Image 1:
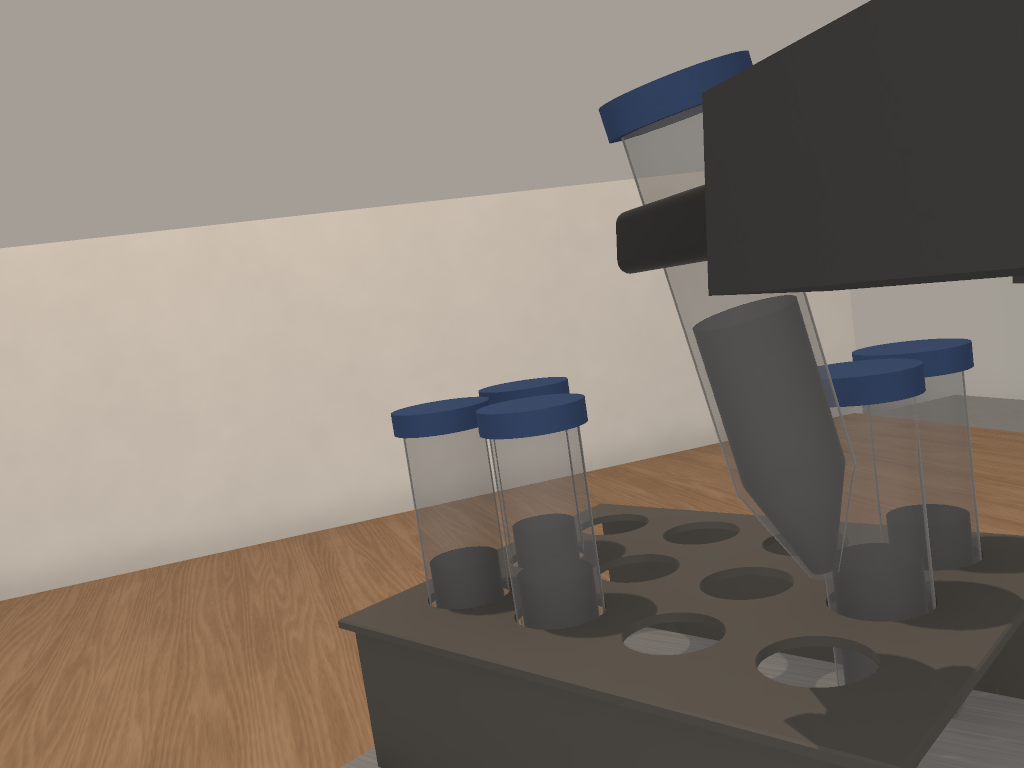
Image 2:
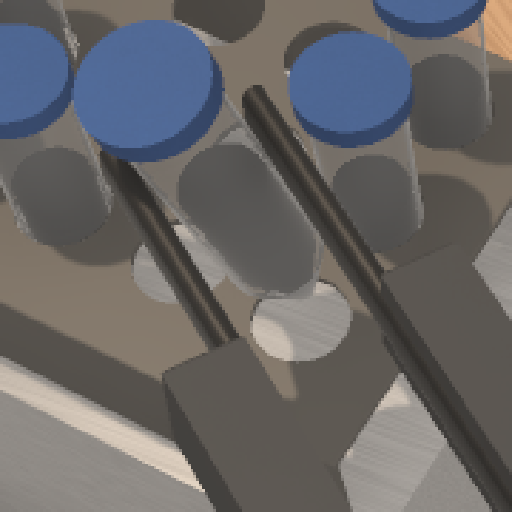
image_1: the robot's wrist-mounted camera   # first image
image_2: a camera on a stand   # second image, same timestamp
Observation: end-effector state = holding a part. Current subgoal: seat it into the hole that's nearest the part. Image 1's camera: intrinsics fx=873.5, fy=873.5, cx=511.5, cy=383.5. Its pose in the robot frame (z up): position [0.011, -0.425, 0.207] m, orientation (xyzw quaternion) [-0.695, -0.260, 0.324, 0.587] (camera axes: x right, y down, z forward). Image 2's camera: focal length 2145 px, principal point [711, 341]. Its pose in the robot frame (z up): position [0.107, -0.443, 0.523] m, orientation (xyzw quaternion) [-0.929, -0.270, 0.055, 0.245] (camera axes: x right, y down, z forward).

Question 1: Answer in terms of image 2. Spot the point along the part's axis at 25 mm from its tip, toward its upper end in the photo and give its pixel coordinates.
[261, 235]
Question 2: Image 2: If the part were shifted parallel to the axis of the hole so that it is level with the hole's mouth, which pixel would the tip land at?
[314, 329]
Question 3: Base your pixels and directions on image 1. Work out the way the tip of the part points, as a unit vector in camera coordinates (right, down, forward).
[0.33, 0.93, 0.16]
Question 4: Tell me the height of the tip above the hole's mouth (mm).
17
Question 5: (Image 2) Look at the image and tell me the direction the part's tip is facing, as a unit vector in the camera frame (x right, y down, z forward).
[0.14, 0.37, 0.92]
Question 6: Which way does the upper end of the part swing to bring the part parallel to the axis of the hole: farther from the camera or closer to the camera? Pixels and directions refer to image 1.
farther
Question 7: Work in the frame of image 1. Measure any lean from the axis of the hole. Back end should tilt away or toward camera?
away
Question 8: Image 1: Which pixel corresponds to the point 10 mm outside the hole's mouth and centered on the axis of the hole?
[809, 605]
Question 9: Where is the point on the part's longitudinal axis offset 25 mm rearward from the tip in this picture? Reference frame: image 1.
[781, 436]
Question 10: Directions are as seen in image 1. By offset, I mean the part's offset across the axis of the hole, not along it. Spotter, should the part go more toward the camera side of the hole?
No
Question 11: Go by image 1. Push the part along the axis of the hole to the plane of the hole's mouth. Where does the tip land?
[834, 666]
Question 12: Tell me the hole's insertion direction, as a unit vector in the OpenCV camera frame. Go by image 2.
[-0.03, 0.49, 0.87]
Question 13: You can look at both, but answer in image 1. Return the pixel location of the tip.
[824, 572]
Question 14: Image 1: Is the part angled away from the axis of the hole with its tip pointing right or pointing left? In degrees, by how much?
10 deg right
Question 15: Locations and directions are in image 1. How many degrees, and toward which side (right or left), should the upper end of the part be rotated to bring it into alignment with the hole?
10° to the right
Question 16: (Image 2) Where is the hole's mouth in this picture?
[300, 318]
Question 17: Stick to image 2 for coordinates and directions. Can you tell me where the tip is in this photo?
[303, 288]
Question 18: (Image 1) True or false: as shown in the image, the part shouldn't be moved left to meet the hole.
False
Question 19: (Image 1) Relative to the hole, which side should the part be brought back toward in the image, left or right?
Left
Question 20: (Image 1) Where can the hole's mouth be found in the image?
[815, 660]
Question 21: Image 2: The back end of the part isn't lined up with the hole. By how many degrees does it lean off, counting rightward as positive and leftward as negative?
-11°
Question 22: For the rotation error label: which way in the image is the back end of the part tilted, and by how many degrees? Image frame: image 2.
Left, 11°
